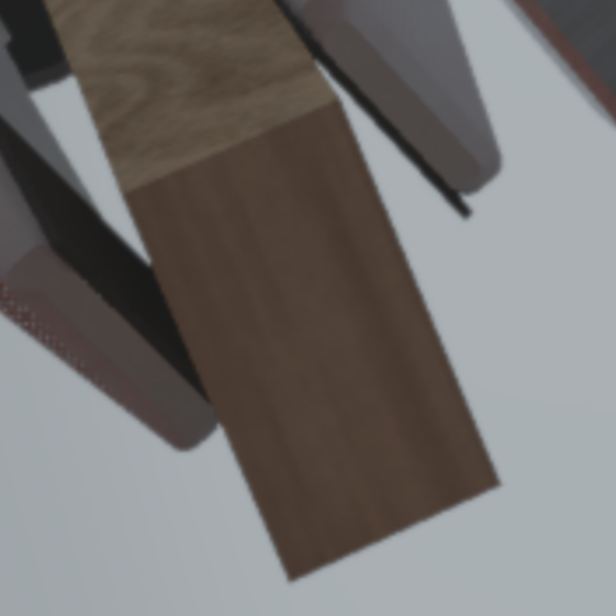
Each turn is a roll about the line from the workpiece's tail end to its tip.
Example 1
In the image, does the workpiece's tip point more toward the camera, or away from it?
toward

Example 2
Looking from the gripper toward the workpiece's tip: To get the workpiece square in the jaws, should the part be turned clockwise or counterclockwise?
clockwise

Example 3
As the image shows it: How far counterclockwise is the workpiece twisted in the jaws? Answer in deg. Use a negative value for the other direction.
-18.9

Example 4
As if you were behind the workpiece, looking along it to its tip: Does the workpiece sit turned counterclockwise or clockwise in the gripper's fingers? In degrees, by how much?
counterclockwise, 18.9°

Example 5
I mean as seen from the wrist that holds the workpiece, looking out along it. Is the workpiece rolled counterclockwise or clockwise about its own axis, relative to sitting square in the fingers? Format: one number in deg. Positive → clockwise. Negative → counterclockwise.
-18.9
